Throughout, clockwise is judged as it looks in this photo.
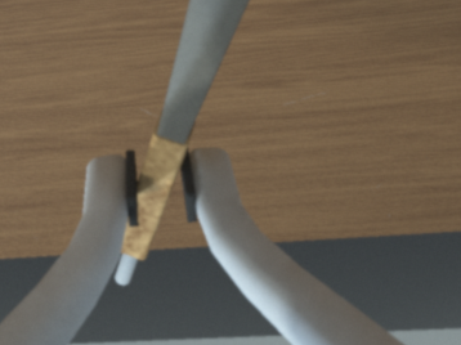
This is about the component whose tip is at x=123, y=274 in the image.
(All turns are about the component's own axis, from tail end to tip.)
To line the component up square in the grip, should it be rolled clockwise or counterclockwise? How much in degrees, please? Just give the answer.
18.2° counterclockwise

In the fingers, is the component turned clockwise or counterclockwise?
Clockwise
